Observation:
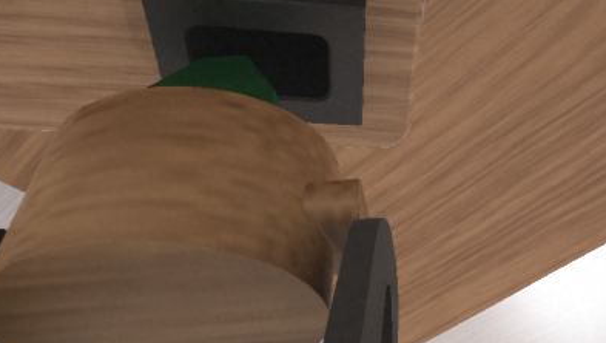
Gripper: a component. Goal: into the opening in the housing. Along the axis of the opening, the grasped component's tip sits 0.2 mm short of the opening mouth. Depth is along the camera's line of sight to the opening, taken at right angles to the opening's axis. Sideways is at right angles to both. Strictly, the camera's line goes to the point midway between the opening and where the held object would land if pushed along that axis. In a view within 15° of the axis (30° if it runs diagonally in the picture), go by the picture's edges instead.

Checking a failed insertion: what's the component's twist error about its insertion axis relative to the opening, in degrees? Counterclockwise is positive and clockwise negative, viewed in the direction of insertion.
10°

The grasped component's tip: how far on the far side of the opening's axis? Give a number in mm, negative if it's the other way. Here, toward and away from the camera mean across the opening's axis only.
2.5

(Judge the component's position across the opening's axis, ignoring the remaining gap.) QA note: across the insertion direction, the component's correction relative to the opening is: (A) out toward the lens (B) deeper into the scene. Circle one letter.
A

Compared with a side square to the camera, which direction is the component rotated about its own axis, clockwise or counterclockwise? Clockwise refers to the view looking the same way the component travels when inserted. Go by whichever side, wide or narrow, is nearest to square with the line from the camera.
counterclockwise

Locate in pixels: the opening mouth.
[261, 65]

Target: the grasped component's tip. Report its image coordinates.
[226, 68]

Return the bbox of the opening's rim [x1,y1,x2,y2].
[185, 26, 329, 100]

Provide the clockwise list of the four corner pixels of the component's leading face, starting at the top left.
[196, 58], [247, 54], [256, 78], [205, 82]

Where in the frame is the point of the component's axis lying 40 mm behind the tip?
[175, 266]

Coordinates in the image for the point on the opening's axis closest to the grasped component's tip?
[261, 66]

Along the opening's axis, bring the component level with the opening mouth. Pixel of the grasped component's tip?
[226, 68]

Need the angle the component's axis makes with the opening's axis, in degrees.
0 degrees
